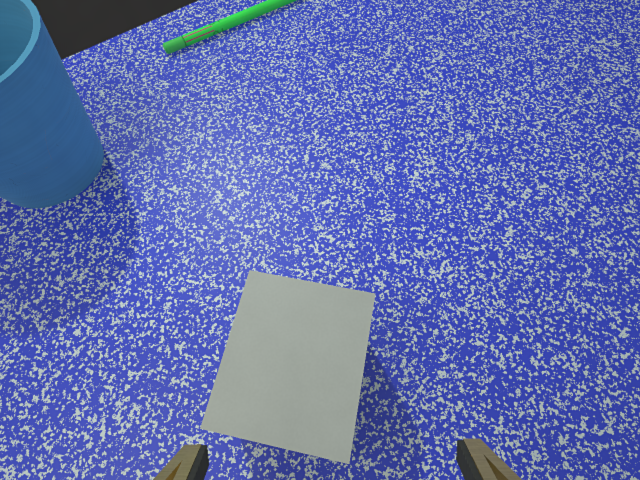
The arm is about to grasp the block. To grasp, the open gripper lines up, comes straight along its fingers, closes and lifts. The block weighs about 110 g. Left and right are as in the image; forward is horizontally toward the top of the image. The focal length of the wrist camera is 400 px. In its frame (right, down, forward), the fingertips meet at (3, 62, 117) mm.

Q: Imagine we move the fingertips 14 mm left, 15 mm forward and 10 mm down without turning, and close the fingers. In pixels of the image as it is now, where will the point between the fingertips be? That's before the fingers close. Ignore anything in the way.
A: (289, 399)

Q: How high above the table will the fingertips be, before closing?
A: 43 mm

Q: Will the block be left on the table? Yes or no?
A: No

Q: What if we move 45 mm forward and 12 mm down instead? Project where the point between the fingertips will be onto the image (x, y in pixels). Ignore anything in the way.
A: (330, 312)

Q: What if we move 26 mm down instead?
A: (331, 450)

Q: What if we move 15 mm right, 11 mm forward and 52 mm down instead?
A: (367, 420)

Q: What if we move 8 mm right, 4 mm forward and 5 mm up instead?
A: (359, 435)
